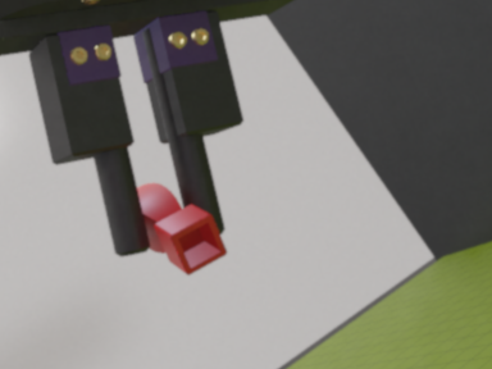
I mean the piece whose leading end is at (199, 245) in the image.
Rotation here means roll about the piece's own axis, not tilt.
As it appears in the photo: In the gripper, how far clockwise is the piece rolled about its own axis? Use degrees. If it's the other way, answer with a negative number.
-19
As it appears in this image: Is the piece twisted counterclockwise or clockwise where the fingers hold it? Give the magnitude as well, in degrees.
counterclockwise, 19 degrees
